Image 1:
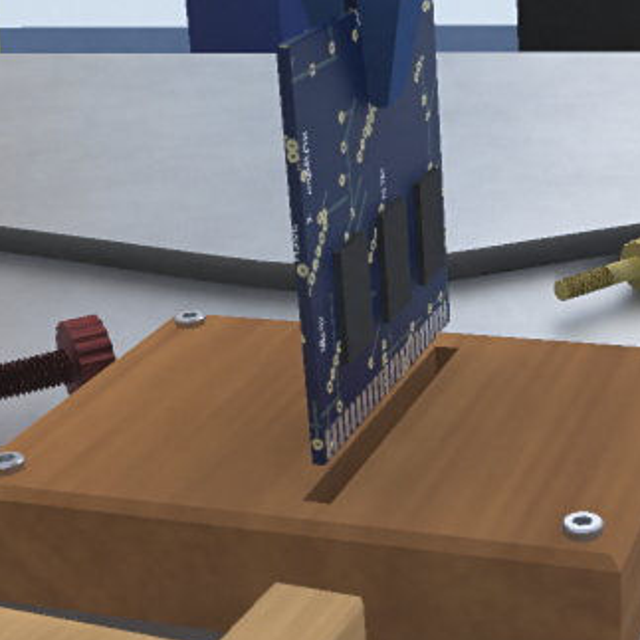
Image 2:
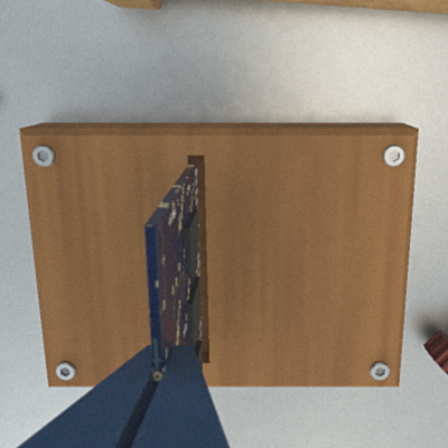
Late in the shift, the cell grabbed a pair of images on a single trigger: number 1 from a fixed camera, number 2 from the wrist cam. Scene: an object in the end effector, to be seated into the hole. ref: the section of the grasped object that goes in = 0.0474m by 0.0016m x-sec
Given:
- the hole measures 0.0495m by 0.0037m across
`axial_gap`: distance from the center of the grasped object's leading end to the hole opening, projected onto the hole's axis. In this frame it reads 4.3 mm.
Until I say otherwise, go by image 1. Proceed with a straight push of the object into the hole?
Yes. It's lined up and straight, so push it straight in.
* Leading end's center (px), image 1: (388, 386)
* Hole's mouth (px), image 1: (388, 416)
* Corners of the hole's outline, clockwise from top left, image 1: (435, 346), (459, 348), (330, 504), (302, 501)
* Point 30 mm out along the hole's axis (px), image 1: (373, 197)
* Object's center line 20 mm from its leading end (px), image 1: (378, 241)
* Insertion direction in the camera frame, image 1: [0.05, 0.93, 0.35]
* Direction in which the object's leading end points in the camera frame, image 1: [0.05, 0.93, 0.35]
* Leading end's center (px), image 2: (196, 271)
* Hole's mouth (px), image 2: (199, 264)
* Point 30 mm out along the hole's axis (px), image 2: (182, 320)
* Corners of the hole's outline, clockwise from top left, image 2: (187, 155), (204, 155), (209, 363), (194, 363)
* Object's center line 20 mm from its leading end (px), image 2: (185, 308)
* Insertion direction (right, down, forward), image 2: [0.00, -0.28, 0.96]
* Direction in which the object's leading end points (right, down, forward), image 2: [0.00, -0.28, 0.96]
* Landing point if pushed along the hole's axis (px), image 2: (198, 265)
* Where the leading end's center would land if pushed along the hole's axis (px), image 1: (390, 416)
